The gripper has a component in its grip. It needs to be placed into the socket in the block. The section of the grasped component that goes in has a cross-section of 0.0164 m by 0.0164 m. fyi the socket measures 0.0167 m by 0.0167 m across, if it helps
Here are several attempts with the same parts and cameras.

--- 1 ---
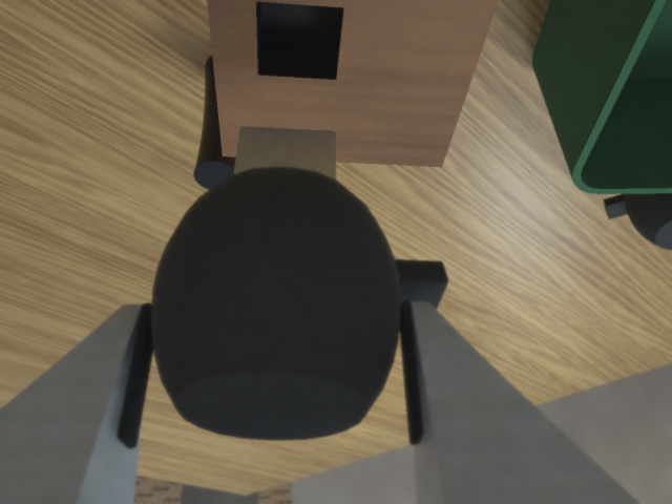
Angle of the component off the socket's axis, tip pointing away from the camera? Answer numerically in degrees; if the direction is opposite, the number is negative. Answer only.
0
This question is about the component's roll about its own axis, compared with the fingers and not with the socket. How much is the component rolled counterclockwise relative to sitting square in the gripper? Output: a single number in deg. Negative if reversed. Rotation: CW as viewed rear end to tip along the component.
-4
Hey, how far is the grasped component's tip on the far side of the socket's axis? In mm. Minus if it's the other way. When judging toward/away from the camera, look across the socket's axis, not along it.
7.0

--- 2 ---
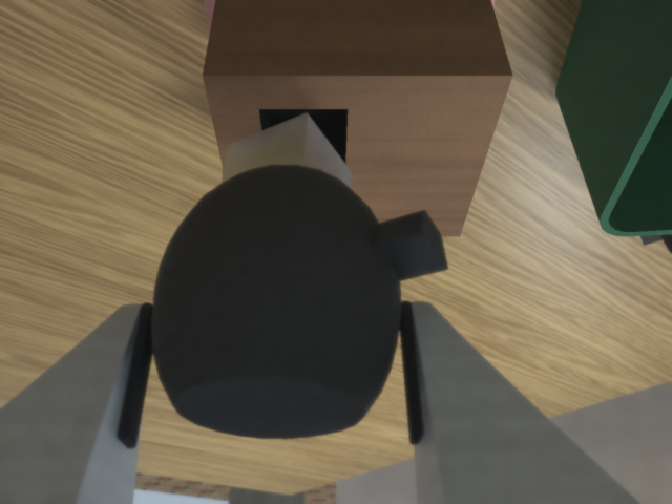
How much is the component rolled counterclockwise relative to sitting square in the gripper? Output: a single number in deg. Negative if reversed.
29
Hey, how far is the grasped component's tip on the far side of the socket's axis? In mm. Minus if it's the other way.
-5.1

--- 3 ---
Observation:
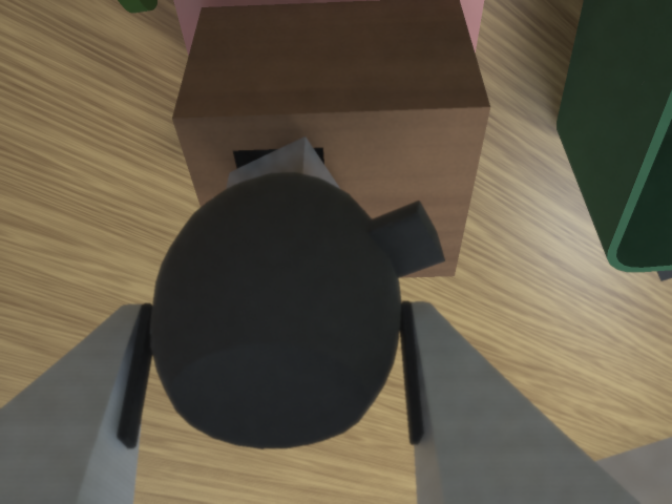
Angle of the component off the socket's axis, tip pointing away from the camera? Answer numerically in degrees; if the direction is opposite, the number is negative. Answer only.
8
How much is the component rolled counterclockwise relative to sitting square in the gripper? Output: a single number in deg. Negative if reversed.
29
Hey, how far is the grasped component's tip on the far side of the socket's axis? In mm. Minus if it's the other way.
-1.0

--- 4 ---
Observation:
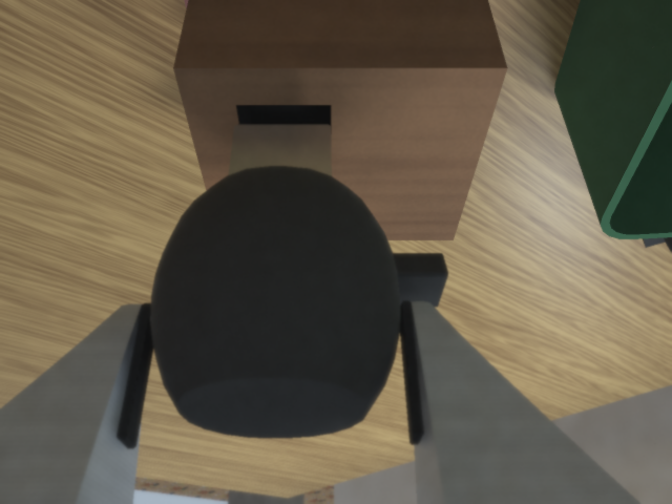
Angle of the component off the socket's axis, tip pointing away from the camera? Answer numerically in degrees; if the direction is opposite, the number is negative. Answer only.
0
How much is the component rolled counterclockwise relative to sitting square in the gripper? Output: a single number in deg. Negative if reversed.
0
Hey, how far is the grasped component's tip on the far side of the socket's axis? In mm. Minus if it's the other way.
0.0

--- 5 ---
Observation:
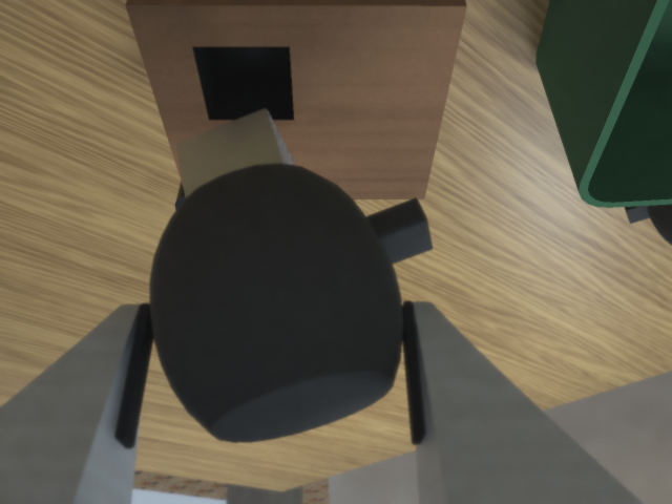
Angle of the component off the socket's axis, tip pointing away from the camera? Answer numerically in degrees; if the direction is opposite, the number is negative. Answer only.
-1
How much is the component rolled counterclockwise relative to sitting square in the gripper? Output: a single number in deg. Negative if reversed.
15
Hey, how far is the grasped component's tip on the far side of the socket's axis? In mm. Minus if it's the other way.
4.8

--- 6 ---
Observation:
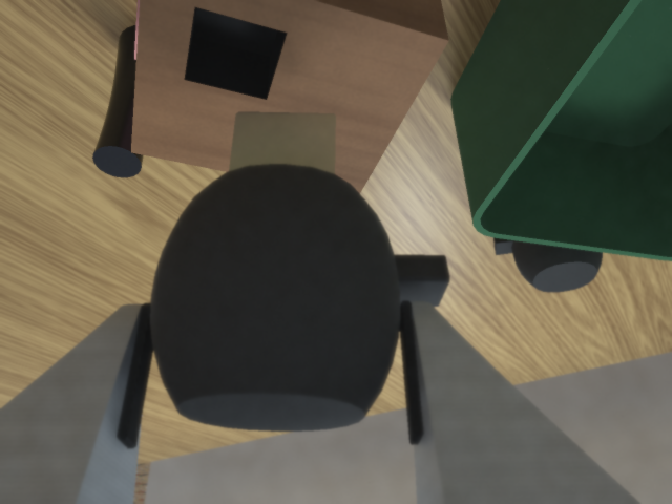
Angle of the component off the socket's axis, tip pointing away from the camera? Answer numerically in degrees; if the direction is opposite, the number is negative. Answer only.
-6
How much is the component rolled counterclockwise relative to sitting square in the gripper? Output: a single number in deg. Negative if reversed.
0
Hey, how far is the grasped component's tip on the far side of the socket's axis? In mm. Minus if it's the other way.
1.6

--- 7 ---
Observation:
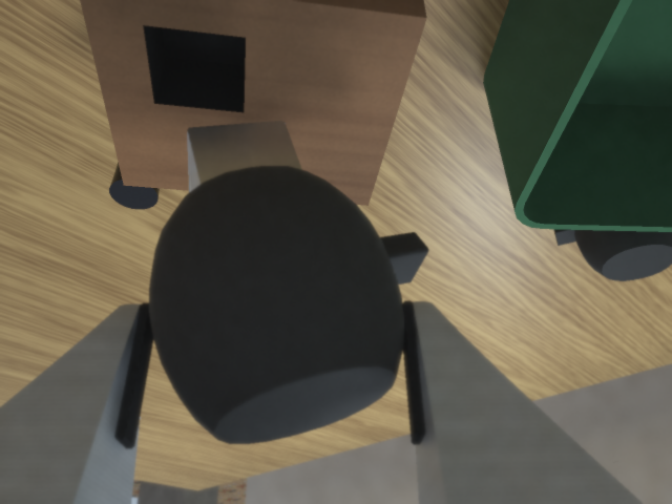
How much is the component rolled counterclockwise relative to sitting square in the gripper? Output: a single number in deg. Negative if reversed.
-11
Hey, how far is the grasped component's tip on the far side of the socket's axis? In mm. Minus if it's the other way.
7.0

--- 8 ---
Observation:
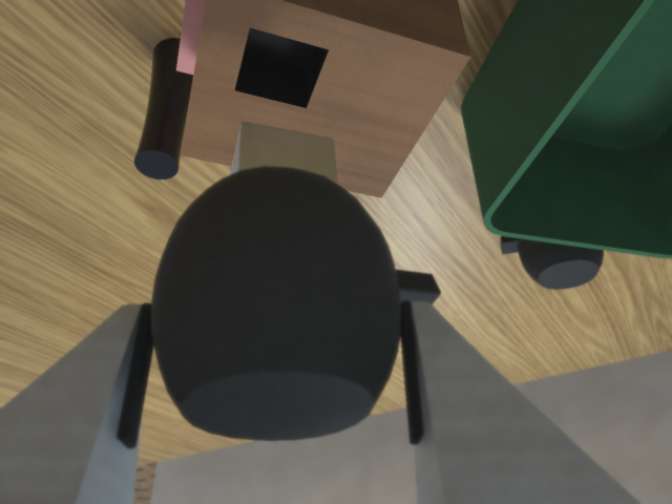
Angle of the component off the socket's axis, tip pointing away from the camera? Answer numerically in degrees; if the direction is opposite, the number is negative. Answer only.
2
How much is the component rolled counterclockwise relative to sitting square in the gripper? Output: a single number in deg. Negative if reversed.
-16
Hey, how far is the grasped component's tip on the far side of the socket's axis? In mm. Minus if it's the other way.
-2.2
